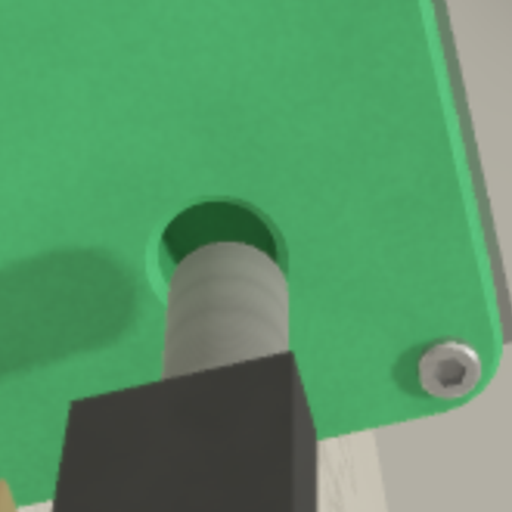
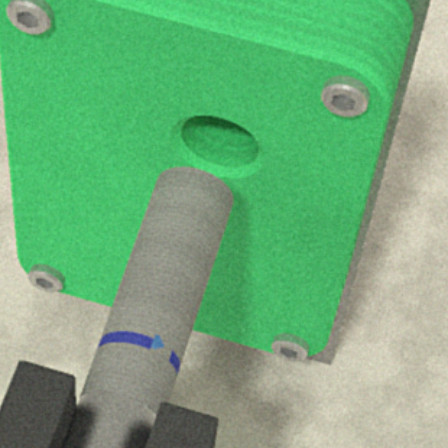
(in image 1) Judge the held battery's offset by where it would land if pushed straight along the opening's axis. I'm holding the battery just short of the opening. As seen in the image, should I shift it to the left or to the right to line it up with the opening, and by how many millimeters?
To the left, 1 mm
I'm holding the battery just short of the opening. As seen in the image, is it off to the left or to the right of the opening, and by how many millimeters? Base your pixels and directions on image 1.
To the right, 1 mm
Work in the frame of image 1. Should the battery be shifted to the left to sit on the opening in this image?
Yes
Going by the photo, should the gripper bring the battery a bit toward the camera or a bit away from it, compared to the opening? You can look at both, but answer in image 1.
A bit away from the camera, 1 mm.
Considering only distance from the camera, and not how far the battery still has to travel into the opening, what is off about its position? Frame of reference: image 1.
It is too close to the camera
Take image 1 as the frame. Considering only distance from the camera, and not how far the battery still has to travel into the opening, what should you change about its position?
Move it farther from the camera
